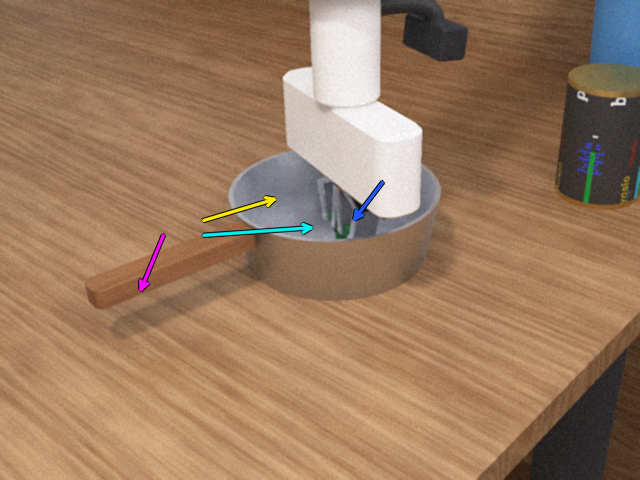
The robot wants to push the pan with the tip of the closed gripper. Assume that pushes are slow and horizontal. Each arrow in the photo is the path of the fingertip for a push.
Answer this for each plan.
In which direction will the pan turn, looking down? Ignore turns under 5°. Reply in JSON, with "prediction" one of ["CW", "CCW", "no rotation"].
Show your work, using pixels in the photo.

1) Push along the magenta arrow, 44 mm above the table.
Center of mass: [328, 232]
Path: [163, 235] to [141, 289]
Looking along the push, its line passes 124 mm right of the center of mass.
Pushing on the right turns it counterclockwise.
Answer: {"prediction": "CCW"}
